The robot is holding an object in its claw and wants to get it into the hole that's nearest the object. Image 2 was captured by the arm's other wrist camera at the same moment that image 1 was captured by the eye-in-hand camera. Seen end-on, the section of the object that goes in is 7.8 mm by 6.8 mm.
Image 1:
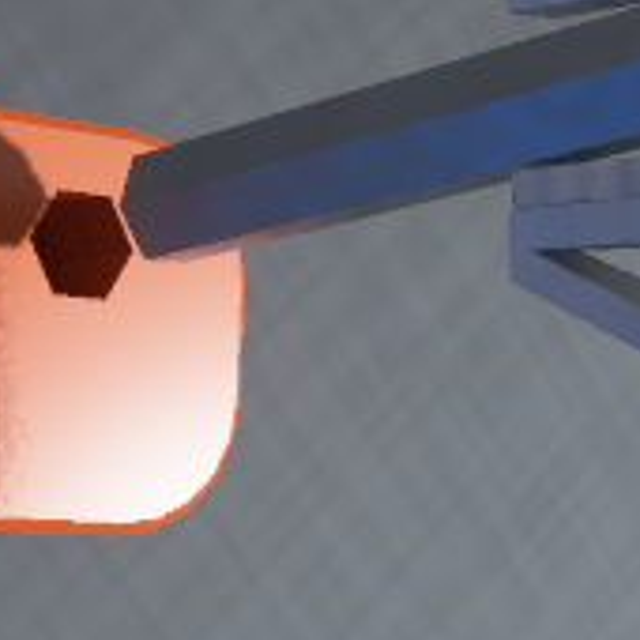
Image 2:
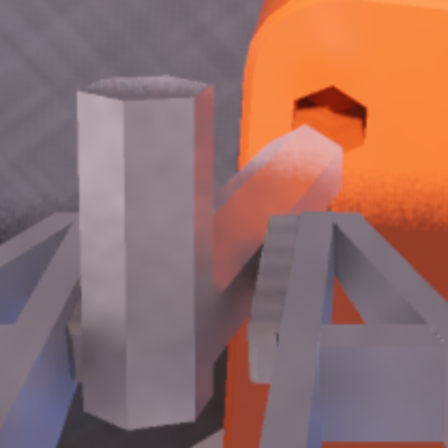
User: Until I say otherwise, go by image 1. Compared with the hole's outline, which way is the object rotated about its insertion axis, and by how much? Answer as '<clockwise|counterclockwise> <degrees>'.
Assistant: counterclockwise 6
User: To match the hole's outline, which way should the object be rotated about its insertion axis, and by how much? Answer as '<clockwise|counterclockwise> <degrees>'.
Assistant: clockwise 6
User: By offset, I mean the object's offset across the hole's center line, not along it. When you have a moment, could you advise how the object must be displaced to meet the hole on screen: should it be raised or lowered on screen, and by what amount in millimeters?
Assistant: Lowered, 1.4 mm
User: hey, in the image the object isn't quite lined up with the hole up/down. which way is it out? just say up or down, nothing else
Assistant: up
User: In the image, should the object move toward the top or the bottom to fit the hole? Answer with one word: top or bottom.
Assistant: bottom
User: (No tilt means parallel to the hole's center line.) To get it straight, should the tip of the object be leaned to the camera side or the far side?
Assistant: Lean it 17° to the far side.
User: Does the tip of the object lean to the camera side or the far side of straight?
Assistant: It leans to the camera side, by 17°.
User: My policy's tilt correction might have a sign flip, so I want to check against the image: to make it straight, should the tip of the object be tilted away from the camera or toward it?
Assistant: The tip should be tilted away from the camera.
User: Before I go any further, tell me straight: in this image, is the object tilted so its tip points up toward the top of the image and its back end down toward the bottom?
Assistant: No
